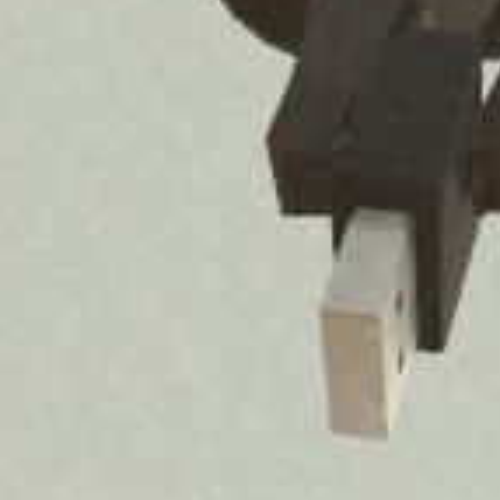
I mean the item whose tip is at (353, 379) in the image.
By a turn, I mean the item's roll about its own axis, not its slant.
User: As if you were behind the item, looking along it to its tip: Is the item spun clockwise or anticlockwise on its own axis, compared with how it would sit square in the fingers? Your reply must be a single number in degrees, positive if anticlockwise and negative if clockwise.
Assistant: 9
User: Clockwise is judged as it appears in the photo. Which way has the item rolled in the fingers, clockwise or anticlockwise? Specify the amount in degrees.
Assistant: Clockwise, 9°
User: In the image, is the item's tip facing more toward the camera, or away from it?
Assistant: Toward
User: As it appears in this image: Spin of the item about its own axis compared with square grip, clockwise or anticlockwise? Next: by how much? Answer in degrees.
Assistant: Clockwise, 9°
